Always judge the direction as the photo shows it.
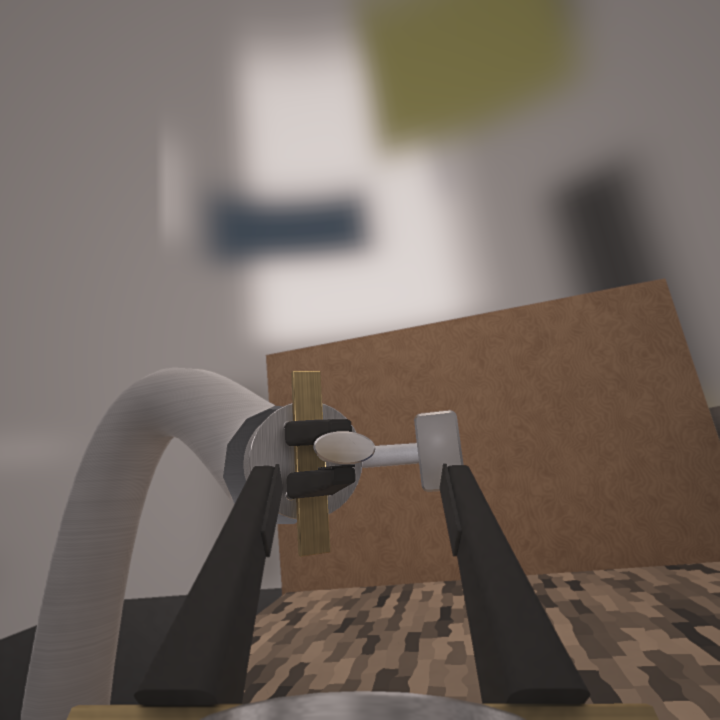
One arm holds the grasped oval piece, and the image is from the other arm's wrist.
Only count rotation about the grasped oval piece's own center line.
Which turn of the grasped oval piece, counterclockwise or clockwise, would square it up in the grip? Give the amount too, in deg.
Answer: counterclockwise, 6.9°

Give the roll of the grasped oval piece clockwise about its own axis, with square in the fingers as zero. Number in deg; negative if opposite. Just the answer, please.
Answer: 6.9

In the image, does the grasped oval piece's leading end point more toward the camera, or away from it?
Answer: toward
